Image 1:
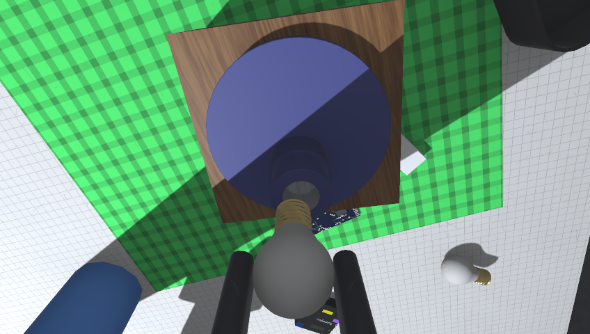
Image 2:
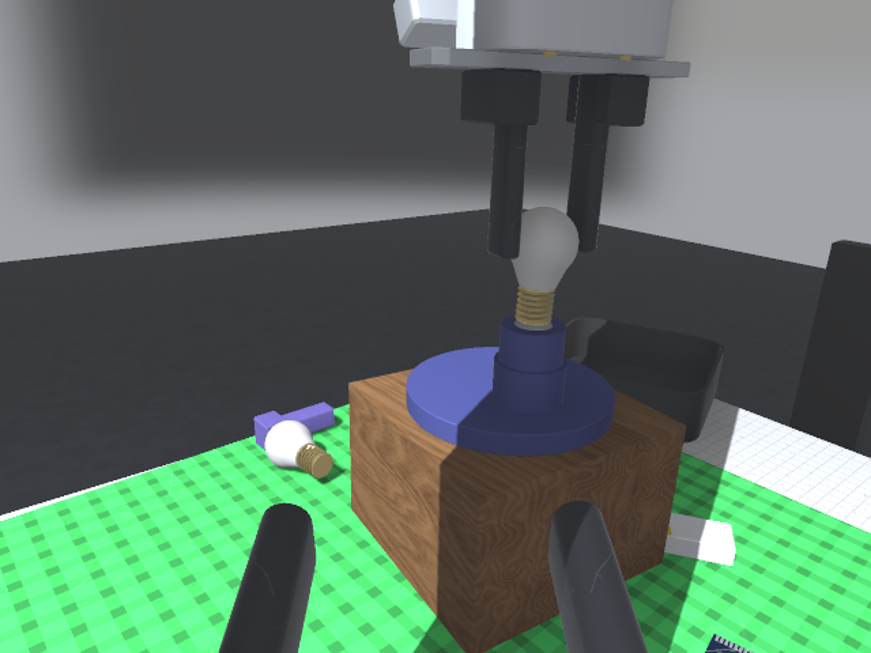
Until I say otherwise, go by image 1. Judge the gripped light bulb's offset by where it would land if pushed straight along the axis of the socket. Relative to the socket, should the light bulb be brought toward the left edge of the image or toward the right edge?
It should be brought toward the right edge.

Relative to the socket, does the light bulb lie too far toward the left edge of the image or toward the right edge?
It lies too far toward the left edge.

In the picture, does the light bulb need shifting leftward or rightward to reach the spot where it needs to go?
It needs shifting rightward.

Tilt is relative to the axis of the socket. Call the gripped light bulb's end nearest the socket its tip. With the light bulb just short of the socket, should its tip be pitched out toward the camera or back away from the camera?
Back away from the camera

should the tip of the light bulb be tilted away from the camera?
yes

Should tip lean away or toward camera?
away

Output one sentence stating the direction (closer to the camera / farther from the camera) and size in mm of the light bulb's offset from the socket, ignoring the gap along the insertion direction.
The light bulb is 5.1 mm farther from the camera.

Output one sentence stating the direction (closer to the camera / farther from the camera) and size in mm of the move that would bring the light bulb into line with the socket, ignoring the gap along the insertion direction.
Move it 5.1 mm closer to the camera.

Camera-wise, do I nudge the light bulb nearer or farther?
nearer
